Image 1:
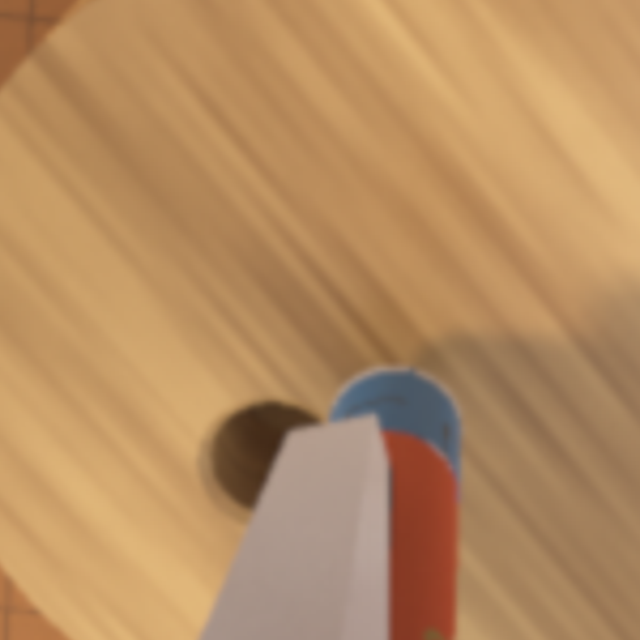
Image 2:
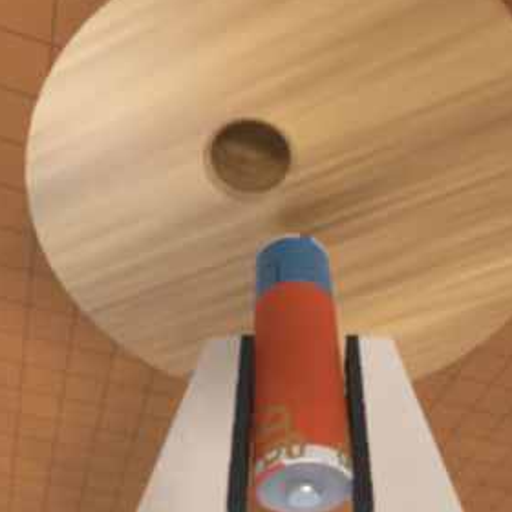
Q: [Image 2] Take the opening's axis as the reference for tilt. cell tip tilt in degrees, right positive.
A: -2
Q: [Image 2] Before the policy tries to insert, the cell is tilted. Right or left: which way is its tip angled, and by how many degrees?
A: Left, 2 degrees
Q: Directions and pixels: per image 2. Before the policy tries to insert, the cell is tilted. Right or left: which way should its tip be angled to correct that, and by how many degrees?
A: Right, 2 degrees
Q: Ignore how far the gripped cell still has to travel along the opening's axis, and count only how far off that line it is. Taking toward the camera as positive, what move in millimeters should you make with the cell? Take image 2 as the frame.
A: 16.1 mm
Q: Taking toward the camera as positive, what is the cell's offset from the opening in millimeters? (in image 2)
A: -16.1 mm
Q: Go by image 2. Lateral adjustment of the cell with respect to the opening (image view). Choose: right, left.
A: Left
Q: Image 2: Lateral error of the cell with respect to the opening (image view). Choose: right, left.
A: Right
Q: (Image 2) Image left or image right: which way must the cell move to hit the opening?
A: Image left
